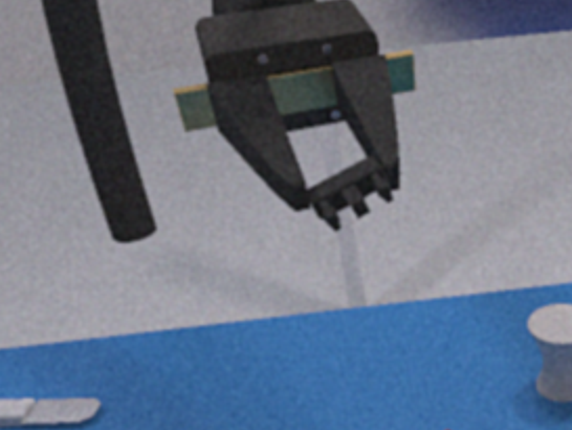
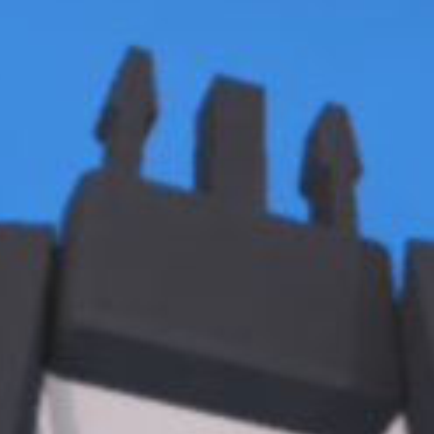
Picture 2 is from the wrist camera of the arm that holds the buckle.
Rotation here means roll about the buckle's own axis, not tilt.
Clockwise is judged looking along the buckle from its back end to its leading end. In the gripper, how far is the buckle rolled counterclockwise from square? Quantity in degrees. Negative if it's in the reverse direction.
-17.4
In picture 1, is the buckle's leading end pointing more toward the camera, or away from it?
Toward
